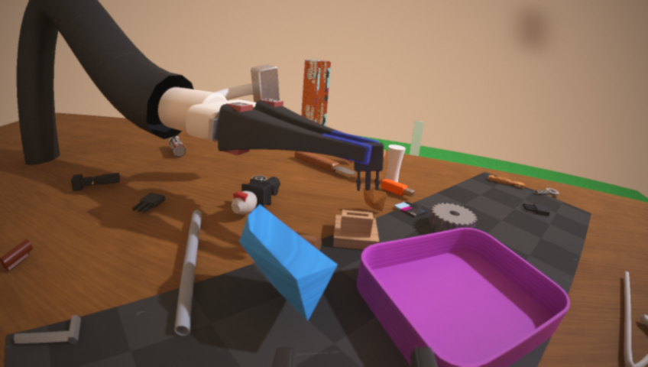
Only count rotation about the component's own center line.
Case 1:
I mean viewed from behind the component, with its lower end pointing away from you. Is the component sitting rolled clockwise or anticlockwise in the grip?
anticlockwise
